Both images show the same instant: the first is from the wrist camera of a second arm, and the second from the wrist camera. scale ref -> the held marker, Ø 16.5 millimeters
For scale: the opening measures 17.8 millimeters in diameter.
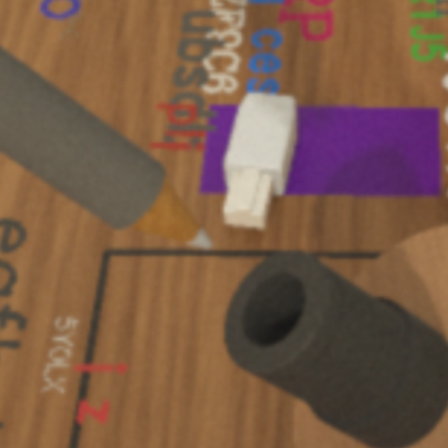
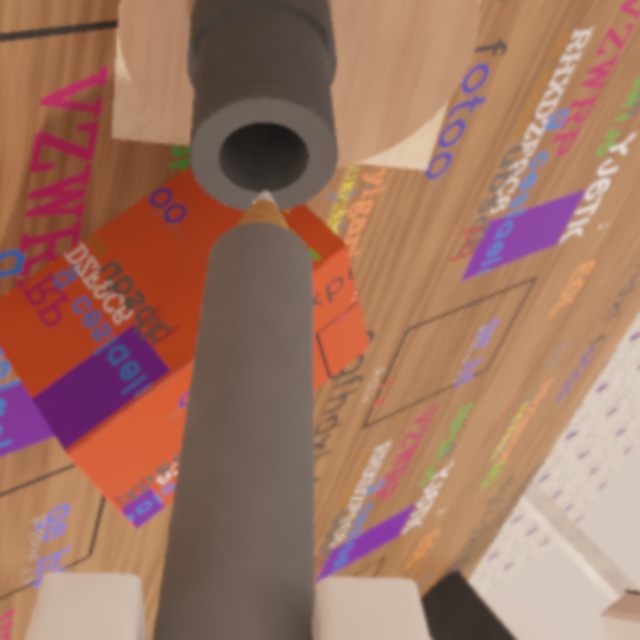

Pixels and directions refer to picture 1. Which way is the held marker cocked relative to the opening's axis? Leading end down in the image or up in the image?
down
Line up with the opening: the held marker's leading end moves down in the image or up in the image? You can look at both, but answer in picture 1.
down
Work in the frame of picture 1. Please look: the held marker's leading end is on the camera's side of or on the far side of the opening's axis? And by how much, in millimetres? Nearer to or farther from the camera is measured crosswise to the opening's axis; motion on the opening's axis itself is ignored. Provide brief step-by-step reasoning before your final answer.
Picture 1: leading end at (209, 245), opening at (273, 309)
Picture 2: leading end at (265, 195), opening at (263, 158)
Let g be the gap along the axis, d the offset away from picture 1's camera, and s the offset downward in picture 1
s ≈ -4.4 mm
In picture 1 it looks 18.9 mm out along the axis: 0.73 g + 0.68 d + 0.01 s = 18.9
In picture 2 it looks 6.5 mm out along the axis: 0.62 g - 0.65 d + 0.43 s = 6.5
Solving: g = 20.1 mm, d = 6.3 mm
=> far side, 6.3 mm
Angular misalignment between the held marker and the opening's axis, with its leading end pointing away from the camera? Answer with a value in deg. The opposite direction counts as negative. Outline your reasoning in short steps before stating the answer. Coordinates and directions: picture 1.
If it were straight, the held marker would be seen about 51° from end-on
It's seen about 60° from end-on
Its tail end leans 60 - 51 = 9° away from the camera, so its leading end points towards the camera
=> -9
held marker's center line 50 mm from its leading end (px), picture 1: (25, 116)
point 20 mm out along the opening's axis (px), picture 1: (214, 273)
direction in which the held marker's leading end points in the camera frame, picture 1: [0.63, 0.54, 0.57]
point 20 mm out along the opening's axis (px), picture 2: (265, 227)
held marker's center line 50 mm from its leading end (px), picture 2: (251, 395)
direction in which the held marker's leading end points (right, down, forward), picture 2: [0.07, -0.52, 0.85]
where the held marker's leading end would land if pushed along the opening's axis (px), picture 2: (263, 126)
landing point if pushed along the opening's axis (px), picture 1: (267, 282)
